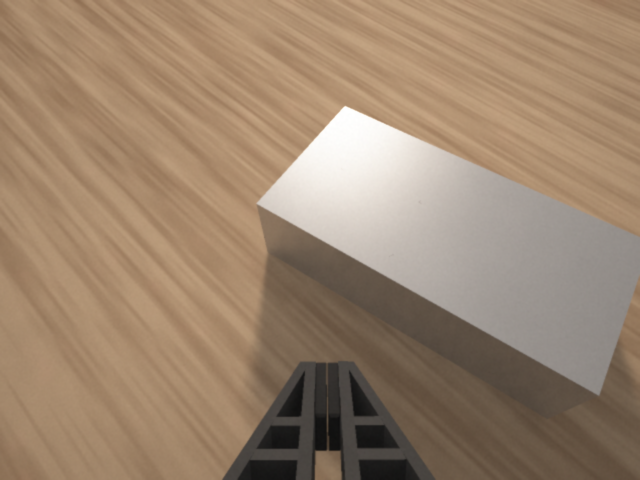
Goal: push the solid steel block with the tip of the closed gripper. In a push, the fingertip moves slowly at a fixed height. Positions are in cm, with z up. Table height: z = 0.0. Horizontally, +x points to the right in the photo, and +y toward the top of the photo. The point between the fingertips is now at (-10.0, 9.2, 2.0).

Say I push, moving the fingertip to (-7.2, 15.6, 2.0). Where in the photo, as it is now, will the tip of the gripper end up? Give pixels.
(417, 168)

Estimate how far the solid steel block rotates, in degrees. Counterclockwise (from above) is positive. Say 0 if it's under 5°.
-43

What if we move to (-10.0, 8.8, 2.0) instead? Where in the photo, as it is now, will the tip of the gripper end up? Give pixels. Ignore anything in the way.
(327, 393)

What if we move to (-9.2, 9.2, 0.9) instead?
(359, 389)

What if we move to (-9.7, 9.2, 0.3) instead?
(341, 394)

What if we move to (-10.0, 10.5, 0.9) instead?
(326, 340)
